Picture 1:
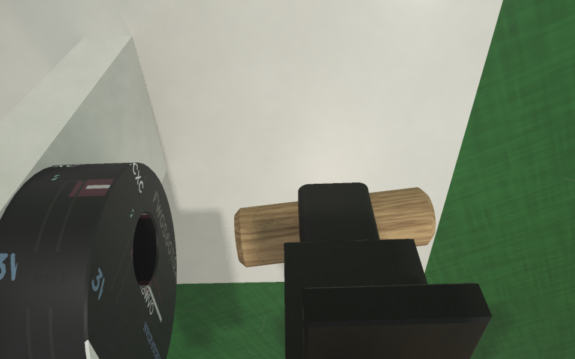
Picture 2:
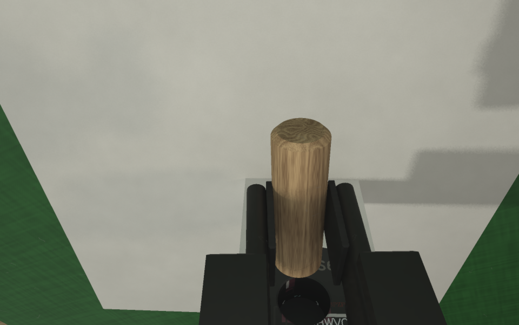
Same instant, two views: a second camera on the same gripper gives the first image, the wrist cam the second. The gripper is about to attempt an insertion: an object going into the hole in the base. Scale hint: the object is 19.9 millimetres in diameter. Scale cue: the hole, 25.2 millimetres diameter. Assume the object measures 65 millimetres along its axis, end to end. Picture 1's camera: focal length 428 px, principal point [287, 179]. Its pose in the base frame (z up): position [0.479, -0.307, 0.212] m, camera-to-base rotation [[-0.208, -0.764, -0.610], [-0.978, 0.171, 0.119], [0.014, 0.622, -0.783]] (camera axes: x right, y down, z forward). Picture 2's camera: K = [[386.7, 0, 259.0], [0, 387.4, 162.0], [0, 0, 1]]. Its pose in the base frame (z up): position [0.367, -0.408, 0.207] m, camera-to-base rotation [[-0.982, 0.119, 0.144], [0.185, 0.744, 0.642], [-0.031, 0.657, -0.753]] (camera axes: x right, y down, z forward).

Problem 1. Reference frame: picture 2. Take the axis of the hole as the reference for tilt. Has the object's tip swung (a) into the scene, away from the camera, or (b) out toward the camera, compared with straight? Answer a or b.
b
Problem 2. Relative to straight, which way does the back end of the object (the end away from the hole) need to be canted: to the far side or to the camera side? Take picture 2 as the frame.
Camera side
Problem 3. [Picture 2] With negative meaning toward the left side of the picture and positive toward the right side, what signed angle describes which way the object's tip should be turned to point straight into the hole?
-3°
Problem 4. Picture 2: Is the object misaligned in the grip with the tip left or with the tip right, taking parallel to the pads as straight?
right
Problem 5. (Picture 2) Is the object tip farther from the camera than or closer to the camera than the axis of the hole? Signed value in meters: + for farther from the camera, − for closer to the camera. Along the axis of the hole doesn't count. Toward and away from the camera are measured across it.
-0.0013
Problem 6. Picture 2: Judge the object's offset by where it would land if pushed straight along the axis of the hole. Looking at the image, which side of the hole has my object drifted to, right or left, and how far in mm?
Left, 4.9 mm
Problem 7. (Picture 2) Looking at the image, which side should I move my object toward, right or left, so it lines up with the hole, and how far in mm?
Right, 4.9 mm
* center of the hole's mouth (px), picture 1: [147, 249]
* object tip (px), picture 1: [237, 238]
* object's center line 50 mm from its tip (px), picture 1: [384, 220]
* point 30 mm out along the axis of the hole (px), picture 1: [234, 247]
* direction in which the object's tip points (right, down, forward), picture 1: [-0.99, 0.11, -0.04]
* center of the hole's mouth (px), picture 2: [303, 299]
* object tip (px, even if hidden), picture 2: [297, 261]
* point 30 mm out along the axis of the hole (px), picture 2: [308, 262]
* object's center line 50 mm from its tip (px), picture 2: [299, 166]
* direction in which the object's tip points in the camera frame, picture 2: [0.04, 0.81, 0.59]
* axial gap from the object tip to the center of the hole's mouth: 0.0317 m
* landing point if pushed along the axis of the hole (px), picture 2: [293, 300]
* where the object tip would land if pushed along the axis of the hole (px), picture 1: [143, 241]
